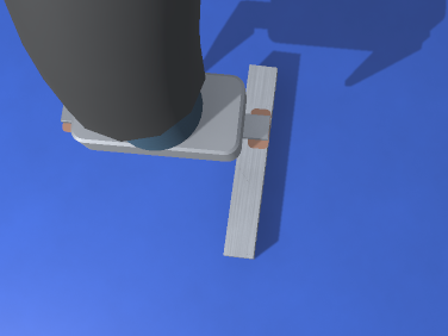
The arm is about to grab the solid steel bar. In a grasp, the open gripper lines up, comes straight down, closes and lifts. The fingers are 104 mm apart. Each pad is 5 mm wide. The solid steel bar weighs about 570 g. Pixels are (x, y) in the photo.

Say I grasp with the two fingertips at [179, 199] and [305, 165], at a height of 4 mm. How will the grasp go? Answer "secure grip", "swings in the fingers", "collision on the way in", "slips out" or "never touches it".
swings in the fingers
